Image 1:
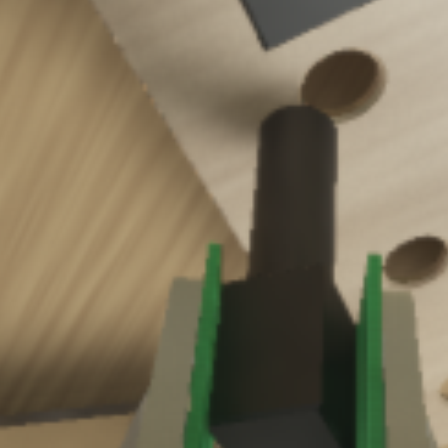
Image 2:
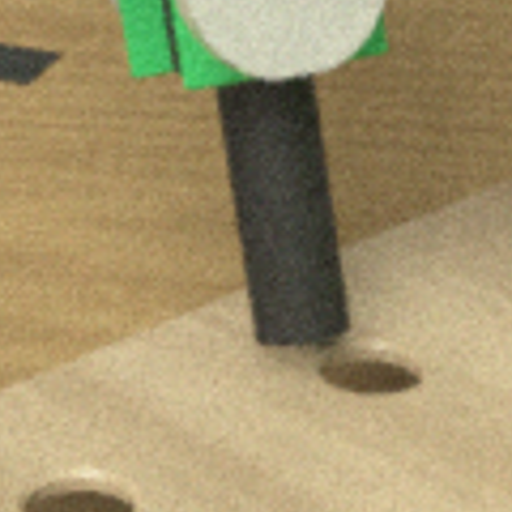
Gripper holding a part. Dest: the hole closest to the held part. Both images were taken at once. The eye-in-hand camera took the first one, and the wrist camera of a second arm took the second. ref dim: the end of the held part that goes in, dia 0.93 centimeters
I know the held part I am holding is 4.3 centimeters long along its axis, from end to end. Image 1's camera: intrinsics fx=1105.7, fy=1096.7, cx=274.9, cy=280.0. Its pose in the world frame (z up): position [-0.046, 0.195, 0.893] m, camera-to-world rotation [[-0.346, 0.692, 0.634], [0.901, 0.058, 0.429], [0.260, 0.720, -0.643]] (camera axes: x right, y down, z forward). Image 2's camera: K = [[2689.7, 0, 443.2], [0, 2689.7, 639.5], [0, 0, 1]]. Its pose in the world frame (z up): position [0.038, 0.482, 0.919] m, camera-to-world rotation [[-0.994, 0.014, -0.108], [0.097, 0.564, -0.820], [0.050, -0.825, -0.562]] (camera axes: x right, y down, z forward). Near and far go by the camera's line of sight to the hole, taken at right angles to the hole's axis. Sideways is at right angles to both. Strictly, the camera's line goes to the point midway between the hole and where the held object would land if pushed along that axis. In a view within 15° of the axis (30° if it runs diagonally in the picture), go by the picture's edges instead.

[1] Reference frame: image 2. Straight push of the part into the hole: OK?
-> No. Tilt the part's back end 10° right and 15° towards the camera, pivoting on its tip. Move the part 6.6 mm right and 3.1 mm towards the camera. Then guide it straight in.
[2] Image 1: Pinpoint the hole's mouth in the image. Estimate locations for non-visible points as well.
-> (342, 87)
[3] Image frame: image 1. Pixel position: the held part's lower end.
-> (298, 134)
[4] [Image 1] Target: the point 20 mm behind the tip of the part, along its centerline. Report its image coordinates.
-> (291, 263)
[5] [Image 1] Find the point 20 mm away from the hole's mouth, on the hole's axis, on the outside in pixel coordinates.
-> (399, 202)
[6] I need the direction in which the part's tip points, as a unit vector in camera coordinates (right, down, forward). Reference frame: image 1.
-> [0.05, -0.78, 0.63]
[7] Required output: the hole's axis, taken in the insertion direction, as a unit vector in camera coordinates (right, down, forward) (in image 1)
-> [-0.26, -0.72, 0.64]
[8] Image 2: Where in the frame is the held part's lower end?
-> (303, 333)
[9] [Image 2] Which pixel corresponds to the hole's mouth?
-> (371, 366)
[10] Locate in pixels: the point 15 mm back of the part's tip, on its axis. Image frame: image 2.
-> (279, 178)
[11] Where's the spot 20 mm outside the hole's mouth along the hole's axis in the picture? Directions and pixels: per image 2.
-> (379, 172)
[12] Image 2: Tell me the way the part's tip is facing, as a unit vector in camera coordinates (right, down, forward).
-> [0.13, 0.94, 0.33]
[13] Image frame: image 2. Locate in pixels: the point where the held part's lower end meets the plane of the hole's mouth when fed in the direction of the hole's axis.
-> (302, 348)
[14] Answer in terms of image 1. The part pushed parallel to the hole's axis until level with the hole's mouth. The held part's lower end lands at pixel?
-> (294, 125)
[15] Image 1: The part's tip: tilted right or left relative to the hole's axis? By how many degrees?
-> 18° right
